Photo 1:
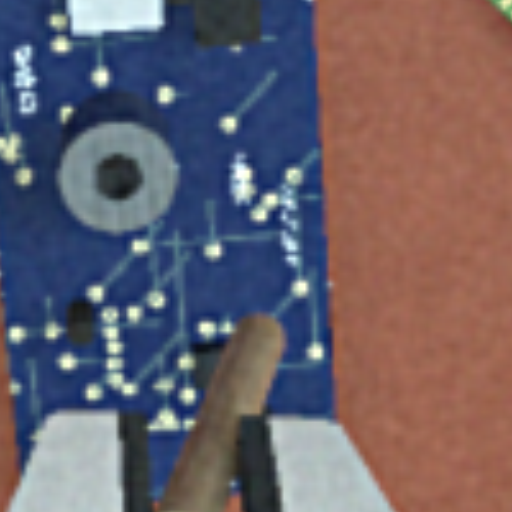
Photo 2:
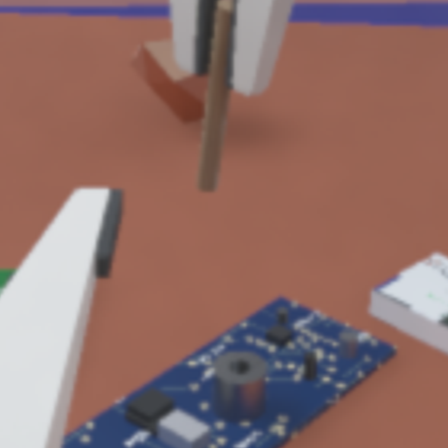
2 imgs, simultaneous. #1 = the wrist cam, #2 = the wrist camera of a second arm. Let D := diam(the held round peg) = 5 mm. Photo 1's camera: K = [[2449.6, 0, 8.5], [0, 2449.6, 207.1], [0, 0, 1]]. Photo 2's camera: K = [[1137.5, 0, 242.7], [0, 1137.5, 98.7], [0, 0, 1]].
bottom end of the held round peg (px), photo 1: (258, 338)
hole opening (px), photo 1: (117, 177)
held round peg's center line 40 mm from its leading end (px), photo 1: (192, 506)
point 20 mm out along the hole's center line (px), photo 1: (123, 245)
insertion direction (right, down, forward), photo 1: [0.01, -0.36, 0.93]
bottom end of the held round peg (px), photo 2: (207, 185)
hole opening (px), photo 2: (239, 367)
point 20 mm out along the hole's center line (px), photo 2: (241, 292)
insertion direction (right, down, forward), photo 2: [-0.02, 0.93, 0.37]
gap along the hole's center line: 43 mm
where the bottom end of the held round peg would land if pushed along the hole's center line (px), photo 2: (205, 345)
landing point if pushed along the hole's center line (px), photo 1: (226, 179)
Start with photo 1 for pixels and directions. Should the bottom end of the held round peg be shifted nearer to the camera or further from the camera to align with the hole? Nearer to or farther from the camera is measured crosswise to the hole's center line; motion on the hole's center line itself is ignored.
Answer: nearer
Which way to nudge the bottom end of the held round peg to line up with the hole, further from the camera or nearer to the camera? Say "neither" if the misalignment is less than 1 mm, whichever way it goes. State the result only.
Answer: nearer
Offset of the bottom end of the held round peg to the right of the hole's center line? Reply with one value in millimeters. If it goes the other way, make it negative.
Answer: 12
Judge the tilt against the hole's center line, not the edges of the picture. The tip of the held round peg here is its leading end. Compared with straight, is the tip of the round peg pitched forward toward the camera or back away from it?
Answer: The tip is pitched back away from the camera.
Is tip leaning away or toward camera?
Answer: away
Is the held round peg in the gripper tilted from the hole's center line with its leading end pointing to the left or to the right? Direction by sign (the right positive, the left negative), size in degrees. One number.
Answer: 11
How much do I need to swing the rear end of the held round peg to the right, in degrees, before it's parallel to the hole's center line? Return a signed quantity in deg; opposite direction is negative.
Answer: 11
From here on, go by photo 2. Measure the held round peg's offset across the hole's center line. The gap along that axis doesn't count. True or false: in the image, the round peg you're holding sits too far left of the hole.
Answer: True
